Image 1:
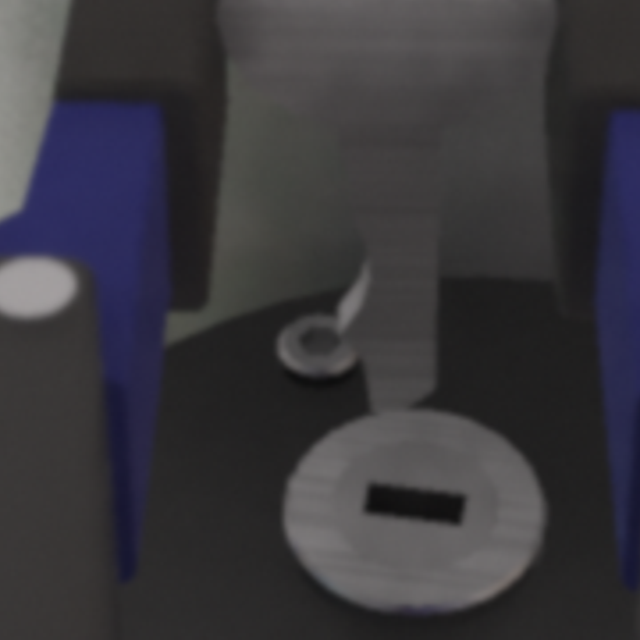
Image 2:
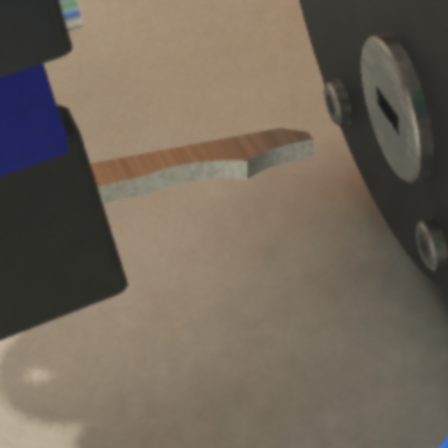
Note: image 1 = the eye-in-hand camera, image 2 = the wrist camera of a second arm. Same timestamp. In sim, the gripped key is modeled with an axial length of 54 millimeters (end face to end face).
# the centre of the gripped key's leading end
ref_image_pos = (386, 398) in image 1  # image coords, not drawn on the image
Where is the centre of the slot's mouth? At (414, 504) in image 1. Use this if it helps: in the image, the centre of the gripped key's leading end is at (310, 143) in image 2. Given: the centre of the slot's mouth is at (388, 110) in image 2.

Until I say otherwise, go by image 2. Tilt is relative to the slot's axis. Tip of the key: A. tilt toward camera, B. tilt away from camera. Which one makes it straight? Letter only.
A
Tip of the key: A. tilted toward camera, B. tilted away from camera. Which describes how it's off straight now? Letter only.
B
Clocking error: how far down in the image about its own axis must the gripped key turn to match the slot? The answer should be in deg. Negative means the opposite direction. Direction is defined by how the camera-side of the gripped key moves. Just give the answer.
8
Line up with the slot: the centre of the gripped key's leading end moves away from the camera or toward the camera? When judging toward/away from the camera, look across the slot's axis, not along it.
away
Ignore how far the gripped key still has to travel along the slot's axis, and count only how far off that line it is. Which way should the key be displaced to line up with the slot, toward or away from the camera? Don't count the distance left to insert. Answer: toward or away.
away
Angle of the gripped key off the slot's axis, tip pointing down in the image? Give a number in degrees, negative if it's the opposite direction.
5
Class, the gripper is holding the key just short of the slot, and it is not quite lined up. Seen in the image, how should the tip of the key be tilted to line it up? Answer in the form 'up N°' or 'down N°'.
up 5°
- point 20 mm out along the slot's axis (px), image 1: (418, 324)
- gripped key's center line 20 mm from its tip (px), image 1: (386, 228)
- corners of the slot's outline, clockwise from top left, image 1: (368, 481), (467, 494), (462, 527), (361, 514)
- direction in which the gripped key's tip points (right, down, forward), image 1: [0.00, 0.70, 0.72]
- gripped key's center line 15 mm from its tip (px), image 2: (196, 166)
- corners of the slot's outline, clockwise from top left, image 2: (376, 84), (398, 116), (399, 136), (377, 104)
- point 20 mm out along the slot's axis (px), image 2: (243, 152)
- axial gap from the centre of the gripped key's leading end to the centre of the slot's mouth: 11.7 mm
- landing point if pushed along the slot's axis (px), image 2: (394, 119)
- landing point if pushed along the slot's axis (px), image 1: (385, 501)
